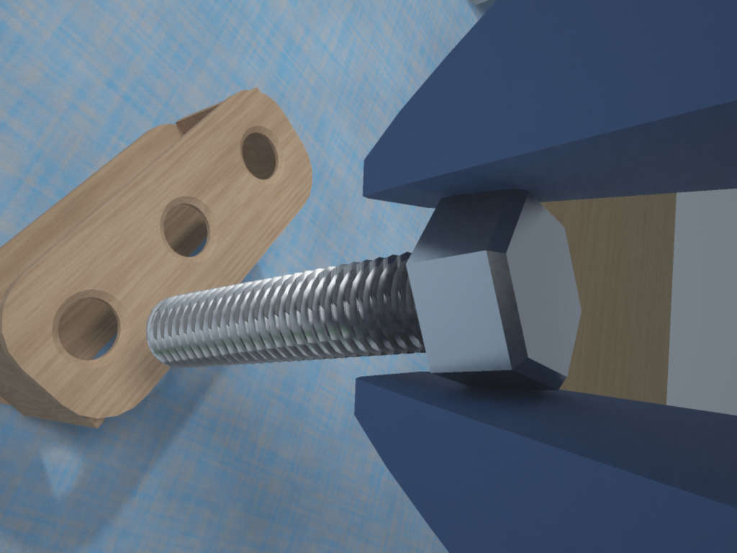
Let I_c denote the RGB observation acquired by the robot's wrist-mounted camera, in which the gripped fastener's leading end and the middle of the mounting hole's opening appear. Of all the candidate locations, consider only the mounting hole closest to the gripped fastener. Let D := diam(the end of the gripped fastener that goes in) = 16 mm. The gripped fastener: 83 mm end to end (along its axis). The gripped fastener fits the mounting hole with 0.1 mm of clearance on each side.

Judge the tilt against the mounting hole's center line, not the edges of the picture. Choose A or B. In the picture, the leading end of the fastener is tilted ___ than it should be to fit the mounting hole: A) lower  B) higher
A
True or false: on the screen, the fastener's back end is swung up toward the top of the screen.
True
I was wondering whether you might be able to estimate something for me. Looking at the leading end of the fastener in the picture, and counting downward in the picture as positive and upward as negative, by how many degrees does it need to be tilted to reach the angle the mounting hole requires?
-3°
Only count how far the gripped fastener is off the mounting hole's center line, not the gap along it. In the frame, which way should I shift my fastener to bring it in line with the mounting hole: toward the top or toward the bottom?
top
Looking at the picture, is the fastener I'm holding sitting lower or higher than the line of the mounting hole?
lower
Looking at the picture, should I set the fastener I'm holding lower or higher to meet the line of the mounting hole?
higher
